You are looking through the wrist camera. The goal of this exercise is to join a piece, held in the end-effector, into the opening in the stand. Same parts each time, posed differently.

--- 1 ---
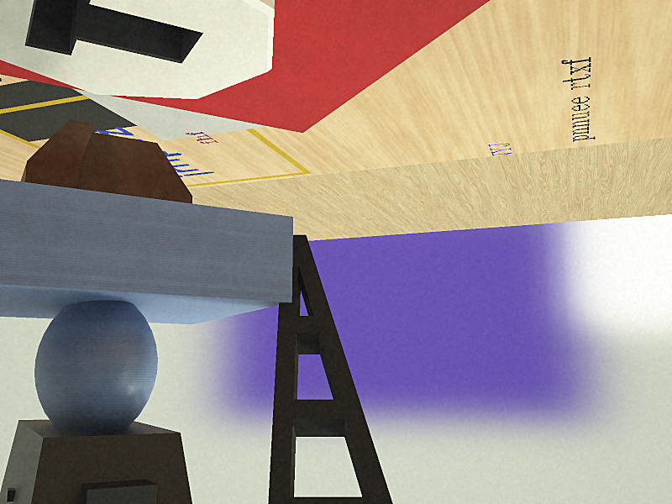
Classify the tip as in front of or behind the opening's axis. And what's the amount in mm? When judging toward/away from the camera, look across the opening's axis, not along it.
0.0 mm
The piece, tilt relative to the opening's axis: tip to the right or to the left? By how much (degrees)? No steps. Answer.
0°
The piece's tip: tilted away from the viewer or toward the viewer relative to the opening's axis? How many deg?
0°
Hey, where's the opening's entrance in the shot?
(116,30)
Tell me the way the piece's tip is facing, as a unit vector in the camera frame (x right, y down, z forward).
[0.00, -0.98, 0.18]

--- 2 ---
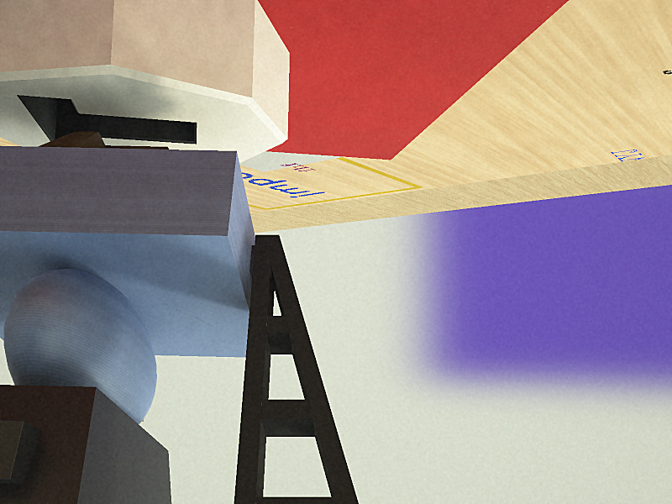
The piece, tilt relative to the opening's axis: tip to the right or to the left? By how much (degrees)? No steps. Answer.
Right, 7°
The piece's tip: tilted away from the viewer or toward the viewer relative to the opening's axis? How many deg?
Away, 19°
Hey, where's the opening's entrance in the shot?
(118,128)
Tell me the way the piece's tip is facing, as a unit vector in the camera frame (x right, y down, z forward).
[0.02, -0.89, 0.46]

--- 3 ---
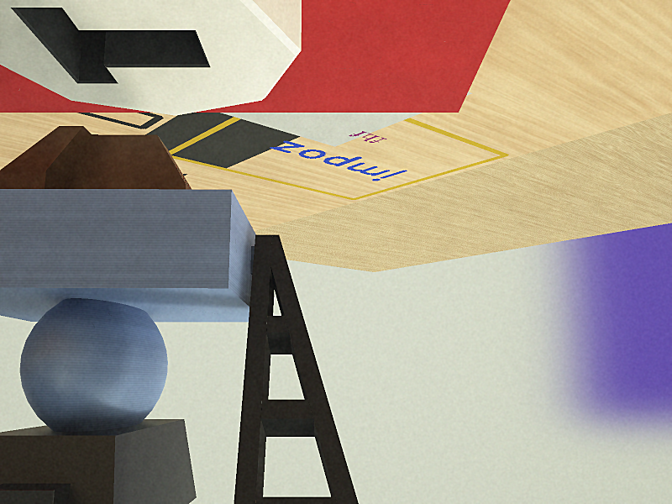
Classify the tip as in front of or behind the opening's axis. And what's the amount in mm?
Behind, 0.1 mm
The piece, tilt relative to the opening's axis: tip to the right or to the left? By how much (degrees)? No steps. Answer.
0°
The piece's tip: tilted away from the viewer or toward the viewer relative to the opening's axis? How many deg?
0°
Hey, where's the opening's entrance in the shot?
(125,49)
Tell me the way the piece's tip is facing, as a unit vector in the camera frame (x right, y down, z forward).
[0.00, -0.98, 0.19]

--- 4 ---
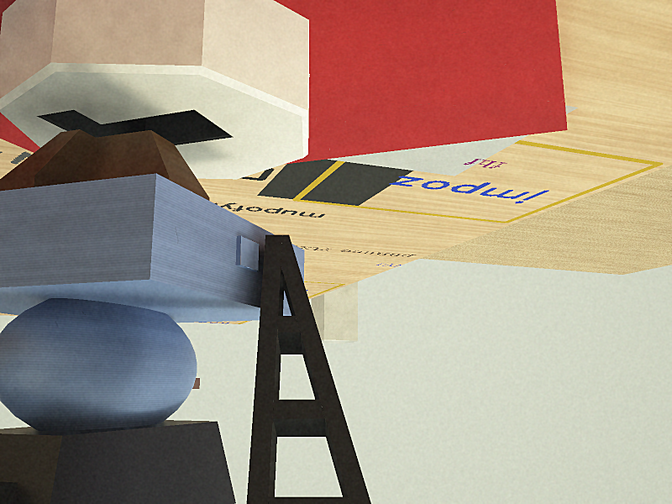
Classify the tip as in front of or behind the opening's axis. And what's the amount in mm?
In front, 9.3 mm
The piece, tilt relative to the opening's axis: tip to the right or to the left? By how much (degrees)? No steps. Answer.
0°
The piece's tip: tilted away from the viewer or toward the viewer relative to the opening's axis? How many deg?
0°
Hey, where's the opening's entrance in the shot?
(150,133)
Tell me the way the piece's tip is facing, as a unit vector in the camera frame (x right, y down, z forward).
[0.00, -0.98, 0.20]

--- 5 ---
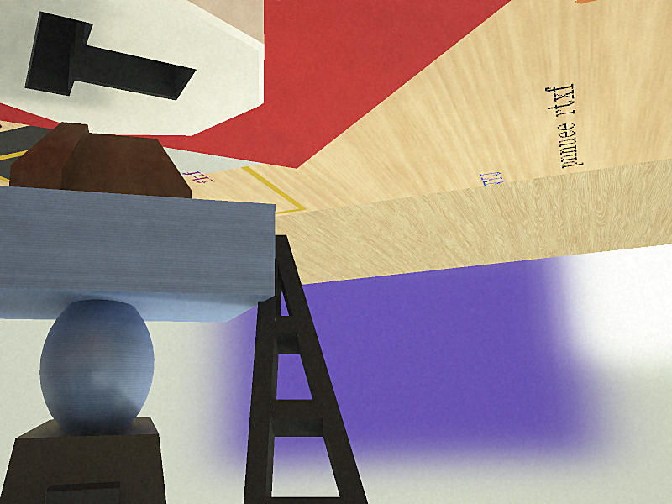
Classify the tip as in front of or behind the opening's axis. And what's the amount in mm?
In front, 6.0 mm
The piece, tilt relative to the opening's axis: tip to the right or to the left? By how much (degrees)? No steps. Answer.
0°
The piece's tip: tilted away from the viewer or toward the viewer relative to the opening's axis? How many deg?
Toward, 4°
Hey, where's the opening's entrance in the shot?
(112,70)
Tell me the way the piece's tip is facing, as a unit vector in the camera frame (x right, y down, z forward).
[-0.01, -0.98, 0.18]
